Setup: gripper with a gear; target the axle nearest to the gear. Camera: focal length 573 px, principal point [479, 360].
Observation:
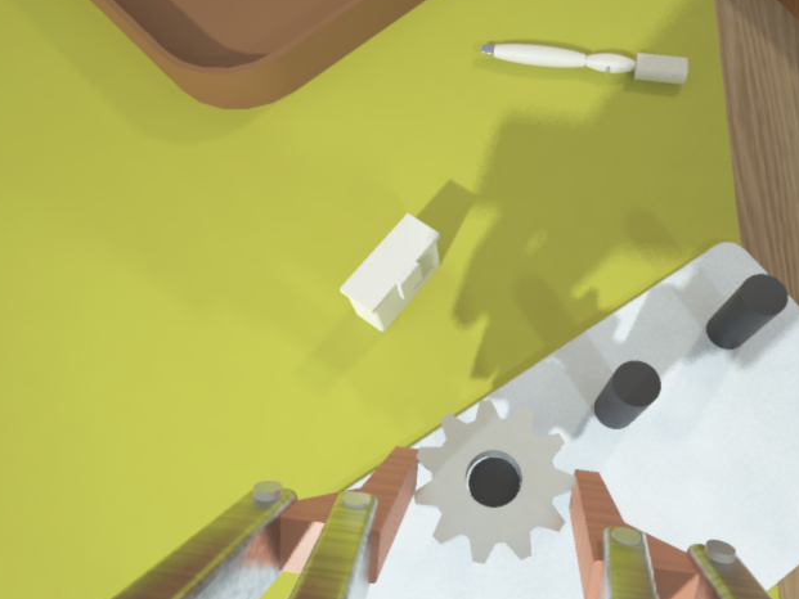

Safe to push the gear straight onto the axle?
Yes. It's lined up and straight, so slide it straight on.
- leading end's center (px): [493, 482]
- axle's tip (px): [494, 482]
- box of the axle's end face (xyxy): [468, 456, 519, 509]
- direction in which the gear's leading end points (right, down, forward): [0.01, 0.33, 0.94]
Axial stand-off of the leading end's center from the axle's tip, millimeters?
Hard to tell from nearly end-on: roughly 0 to 7 mm. A look from the side would settle it.
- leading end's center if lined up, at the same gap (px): [494, 482]
